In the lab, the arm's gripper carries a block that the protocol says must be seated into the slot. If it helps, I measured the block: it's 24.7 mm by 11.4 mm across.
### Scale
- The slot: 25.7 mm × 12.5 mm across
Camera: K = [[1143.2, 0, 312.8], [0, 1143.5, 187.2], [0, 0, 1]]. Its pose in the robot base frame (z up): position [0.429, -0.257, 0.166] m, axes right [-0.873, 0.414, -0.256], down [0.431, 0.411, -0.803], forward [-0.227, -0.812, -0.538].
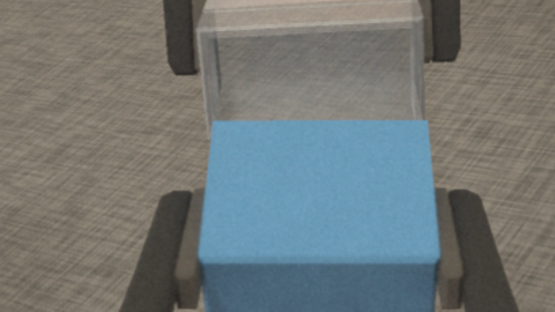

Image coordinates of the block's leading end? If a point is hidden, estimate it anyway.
(320, 153)
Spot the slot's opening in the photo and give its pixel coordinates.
(312, 80)
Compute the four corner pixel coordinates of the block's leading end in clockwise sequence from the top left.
(218, 121), (422, 120), (417, 184), (224, 184)
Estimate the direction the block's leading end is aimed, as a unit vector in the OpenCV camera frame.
[0.01, -0.71, 0.71]
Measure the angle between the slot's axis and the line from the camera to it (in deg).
18°
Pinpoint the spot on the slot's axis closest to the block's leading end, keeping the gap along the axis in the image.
(311, 114)
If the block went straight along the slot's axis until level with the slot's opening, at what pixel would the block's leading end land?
(320, 117)
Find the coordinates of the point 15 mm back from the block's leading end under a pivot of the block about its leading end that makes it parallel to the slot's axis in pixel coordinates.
(320, 206)
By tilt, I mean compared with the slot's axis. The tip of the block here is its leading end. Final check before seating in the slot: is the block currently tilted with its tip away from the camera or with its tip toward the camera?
It is tilted with its tip 21° toward the camera.
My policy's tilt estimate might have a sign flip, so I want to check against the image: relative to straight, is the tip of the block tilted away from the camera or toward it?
The tip is tilted toward the camera.
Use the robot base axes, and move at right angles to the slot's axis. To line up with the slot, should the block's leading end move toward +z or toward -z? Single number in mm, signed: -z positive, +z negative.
-4.9
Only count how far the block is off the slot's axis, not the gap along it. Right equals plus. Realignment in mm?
-1.1 mm
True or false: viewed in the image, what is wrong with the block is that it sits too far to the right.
True
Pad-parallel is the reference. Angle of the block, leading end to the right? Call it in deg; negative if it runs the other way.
0
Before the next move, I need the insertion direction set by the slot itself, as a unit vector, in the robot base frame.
[-0.39, -0.91, -0.17]
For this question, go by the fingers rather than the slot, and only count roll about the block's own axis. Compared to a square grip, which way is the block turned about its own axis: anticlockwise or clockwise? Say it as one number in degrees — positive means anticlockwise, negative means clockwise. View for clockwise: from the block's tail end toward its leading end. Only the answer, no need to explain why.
0
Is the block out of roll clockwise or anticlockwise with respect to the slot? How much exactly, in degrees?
Clockwise, 3°
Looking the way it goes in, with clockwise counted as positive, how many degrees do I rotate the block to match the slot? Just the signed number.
-3
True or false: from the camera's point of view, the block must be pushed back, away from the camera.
False
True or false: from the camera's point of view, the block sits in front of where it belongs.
False
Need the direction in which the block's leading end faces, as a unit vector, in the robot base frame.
[-0.47, -0.86, 0.18]
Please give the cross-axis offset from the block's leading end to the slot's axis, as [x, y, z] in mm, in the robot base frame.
[-0.6, -0.7, 4.9]
